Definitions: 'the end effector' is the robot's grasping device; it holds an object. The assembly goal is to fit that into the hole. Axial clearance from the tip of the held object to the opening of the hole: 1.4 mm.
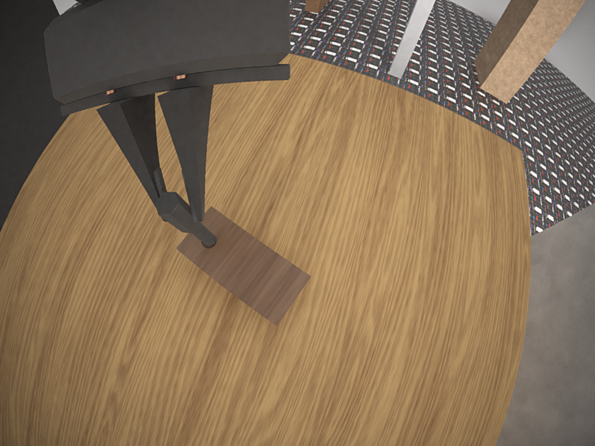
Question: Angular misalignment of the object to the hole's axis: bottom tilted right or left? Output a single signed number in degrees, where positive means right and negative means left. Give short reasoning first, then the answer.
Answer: Bottom at [210, 240]
50 mm back along its center line: [180, 215]
If it were straight, that would be at [189, 210]
The difference has a component of 8.2 px left
At about 1.81 px/mm, that's 8.2 / 1.81 = 4.5 mm
Its top leans asin(4.5 / 50) = 5° that way, so its bottom points right
=> 5
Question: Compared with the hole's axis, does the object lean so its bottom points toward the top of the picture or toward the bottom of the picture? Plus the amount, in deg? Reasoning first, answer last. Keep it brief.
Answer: Bottom at [210, 240]
50 mm back along its center line: [180, 215]
If it were straight, that would be at [189, 210]
The difference has a component of 4.3 px toward the bottom of the picture
At about 1.84 px/mm, that's 4.3 / 1.84 = 2.3 mm
Its top leans asin(2.3 / 50) = 3° that way, so its bottom points toward the top of the picture
=> up, 3°
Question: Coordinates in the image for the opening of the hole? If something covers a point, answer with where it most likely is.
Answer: [208, 240]
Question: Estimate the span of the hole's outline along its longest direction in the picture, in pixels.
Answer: 16 px
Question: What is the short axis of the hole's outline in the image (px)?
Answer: 15 px
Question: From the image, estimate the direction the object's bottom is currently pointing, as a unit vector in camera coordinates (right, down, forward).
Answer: [0.02, 0.31, 0.95]
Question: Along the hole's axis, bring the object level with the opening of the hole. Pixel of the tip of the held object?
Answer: [211, 240]
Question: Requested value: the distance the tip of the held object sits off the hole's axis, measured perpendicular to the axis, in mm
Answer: 1.7 mm
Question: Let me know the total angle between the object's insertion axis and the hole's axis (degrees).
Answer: 6°
